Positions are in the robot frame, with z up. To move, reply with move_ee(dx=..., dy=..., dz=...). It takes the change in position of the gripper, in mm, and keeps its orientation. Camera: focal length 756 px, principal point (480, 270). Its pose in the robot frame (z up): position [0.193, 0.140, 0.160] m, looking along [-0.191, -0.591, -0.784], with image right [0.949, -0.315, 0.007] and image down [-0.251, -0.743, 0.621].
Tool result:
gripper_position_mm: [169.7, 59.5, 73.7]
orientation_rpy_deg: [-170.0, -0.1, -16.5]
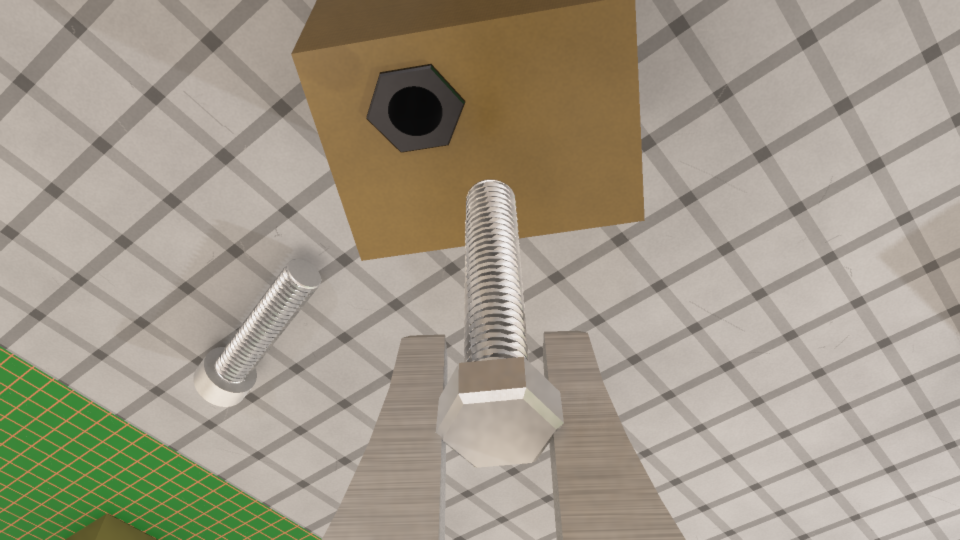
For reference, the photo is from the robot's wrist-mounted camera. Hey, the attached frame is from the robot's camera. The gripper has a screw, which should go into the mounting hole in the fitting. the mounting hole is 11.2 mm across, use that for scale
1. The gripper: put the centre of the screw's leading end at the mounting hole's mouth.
move_ee(dx=-11.0, dy=15.4, dz=-15.8)

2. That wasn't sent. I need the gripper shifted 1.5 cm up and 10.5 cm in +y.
move_ee(dx=0.0, dy=105.0, dz=15.0)
